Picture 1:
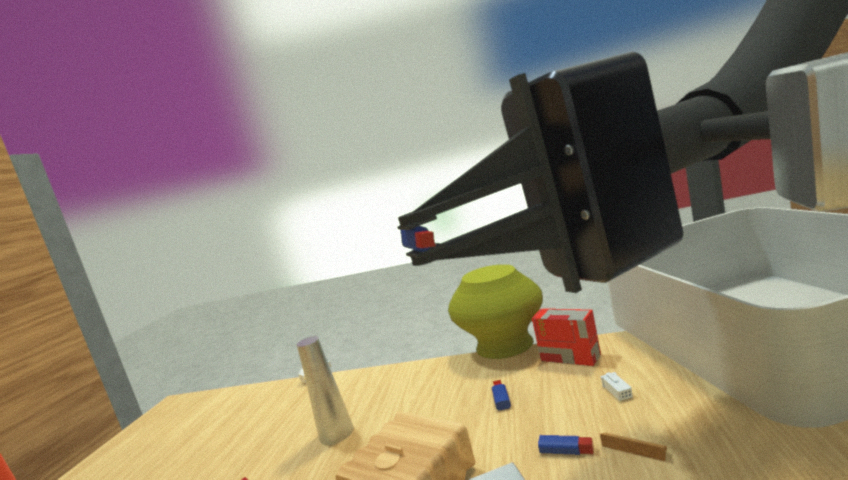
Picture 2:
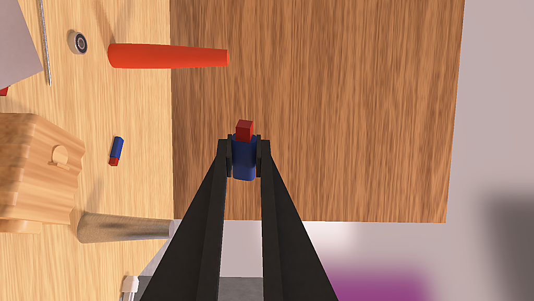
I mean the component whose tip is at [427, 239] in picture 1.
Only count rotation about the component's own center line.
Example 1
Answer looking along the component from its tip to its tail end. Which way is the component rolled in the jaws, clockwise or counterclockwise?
Clockwise

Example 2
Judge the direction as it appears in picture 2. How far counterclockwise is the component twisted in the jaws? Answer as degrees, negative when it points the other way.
-12
